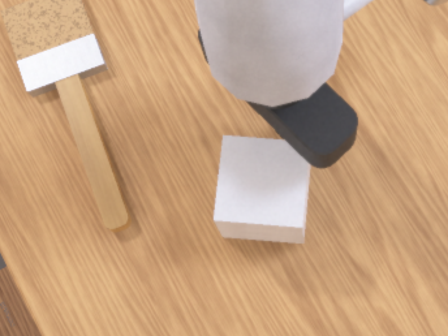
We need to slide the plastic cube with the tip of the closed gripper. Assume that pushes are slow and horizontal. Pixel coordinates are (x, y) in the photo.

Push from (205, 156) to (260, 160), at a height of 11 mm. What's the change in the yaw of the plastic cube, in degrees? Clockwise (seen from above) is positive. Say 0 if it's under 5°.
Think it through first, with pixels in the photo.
In the photo, it goes mostly right.
The center of mass is at (264, 191). Projected to the push's height, it's at (266, 197).
The push's line passes above the center of mass.
Pushing right, above the center of mass, turns it clockwise.
Answer: 38
